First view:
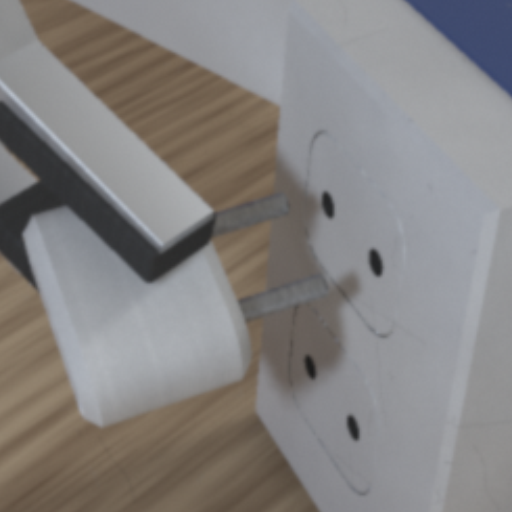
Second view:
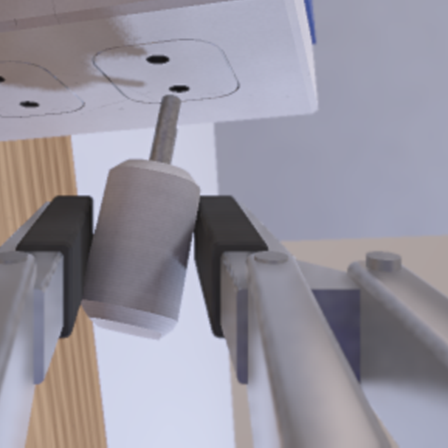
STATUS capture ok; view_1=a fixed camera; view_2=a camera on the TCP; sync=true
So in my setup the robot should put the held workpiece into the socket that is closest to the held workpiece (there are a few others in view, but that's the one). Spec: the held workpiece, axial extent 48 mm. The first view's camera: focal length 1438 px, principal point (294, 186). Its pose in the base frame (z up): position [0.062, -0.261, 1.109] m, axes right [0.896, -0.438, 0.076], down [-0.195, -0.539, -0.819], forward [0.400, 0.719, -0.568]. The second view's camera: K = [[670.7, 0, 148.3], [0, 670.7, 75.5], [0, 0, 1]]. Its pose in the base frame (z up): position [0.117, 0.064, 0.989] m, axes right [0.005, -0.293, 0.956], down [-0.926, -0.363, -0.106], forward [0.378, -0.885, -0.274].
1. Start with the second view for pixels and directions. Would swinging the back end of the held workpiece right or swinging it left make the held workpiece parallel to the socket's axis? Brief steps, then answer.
Tip at (170, 113)
30 mm back along its center line: (144, 241)
If it were straight, that would be at (171, 245)
The difference has a component of 27.0 px left
At about 4.67 px/mm, that's 27.0 / 4.67 = 5.8 mm
Its back end leans asin(5.8 / 30) = 11° that way, so its tip points right
Answer: right
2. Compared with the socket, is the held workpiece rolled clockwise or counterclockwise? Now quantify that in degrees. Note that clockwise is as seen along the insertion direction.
clockwise, 17°
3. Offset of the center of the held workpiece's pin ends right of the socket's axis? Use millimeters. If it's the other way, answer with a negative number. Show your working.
Tip at (170, 113), socket at (169, 75)
Gap along the axis ≈ 9.6 mm
Pushed straight in, it lands at (170, 74)
Its miss has a component of 1.2 px right
Scale that way ≈ 4.22 px/mm
Offset = 1.2 / 4.22 = 0.3 mm
Answer: 0.3
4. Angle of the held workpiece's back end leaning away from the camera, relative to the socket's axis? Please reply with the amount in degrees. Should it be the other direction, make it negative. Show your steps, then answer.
If it were straight, the held workpiece would be seen about 71° from end-on
It's seen about 69° from end-on
Its back end leans 71 - 69 = 2° closer to the camera, so its tip points farther from the camera
Answer: -2
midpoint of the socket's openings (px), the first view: (351, 233)
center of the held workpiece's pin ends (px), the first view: (305, 242)
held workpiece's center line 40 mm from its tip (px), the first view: (95, 309)
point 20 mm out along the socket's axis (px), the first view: (253, 256)
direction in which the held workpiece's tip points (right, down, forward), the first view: [0.93, -0.29, 0.23]
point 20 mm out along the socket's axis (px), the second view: (169, 157)
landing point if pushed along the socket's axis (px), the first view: (351, 231)
